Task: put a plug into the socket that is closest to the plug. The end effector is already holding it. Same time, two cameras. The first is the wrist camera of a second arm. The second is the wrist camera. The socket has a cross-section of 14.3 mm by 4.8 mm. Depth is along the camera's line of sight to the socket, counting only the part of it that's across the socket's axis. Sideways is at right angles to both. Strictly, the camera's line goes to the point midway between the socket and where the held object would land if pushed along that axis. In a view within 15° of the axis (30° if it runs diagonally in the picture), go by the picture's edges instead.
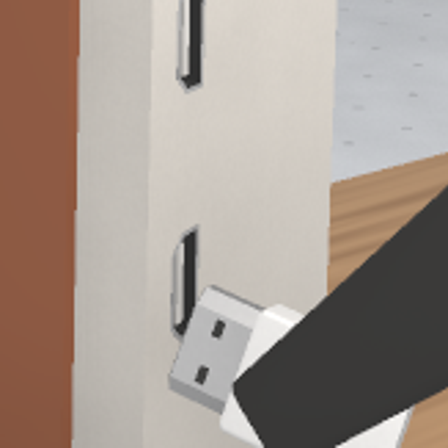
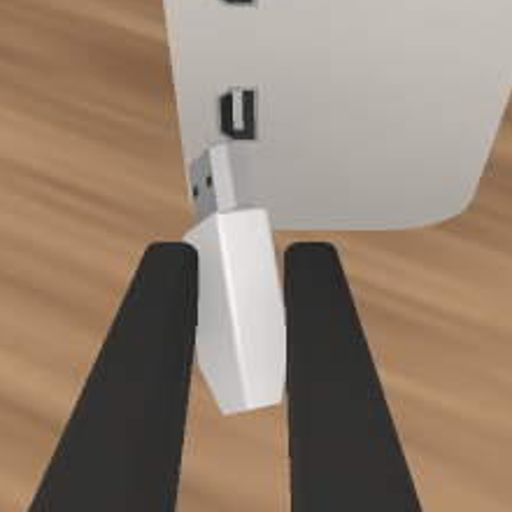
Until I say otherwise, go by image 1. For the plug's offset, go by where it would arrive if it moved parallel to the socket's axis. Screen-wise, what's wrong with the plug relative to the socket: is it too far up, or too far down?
It's too far down on the screen.

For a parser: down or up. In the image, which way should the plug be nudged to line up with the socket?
up

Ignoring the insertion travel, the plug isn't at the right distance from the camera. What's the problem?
It's too close to the camera.

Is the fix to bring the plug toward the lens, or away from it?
Away from the lens, 1 mm.

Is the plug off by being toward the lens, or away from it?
Toward the lens, 1 mm.

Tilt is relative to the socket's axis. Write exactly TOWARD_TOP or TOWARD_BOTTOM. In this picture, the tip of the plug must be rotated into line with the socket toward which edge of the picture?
TOWARD_BOTTOM

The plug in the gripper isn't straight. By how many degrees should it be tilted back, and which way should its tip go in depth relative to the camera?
16°, tip away from the camera

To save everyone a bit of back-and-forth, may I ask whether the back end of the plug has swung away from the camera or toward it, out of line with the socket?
Away

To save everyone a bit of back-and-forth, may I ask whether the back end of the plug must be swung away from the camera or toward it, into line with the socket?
Toward
